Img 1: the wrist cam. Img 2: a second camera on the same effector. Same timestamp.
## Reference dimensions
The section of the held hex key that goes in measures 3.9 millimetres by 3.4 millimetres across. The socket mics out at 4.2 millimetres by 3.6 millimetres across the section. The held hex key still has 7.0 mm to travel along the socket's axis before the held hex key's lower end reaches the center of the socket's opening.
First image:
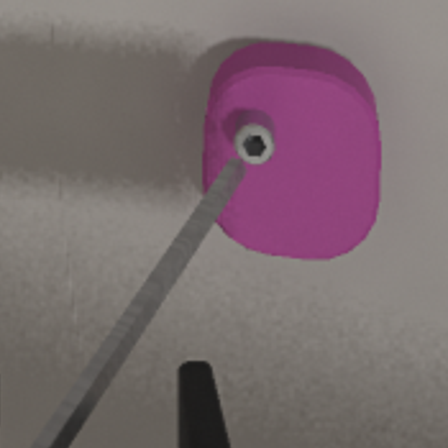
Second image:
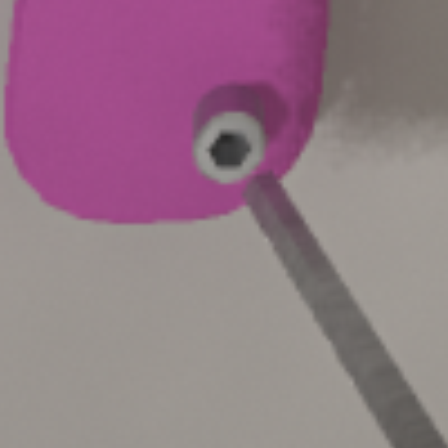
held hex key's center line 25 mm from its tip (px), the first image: x=179, y=253
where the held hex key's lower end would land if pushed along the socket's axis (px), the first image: x=239, y=145
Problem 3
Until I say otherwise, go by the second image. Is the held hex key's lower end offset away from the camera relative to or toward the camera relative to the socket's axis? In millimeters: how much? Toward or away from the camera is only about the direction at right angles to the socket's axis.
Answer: 0.3 mm away
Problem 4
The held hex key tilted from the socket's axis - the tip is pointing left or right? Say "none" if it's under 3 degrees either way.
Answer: left
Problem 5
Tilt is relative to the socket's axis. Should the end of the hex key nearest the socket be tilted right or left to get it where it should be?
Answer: right
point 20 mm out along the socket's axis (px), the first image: x=249, y=215
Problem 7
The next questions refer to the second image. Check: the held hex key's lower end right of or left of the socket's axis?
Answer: right
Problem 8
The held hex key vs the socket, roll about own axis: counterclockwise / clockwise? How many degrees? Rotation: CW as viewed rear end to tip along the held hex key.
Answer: 2 degrees counterclockwise
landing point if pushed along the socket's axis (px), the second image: x=256, y=147
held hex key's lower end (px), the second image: x=260, y=188
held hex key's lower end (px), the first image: x=237, y=167
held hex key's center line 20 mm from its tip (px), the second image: x=339, y=316
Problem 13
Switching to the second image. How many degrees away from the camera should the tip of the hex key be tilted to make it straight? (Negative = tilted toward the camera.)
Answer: 3°
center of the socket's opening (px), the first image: x=254, y=145
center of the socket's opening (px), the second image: x=230, y=149
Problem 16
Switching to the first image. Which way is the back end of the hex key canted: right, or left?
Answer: It's canted left.
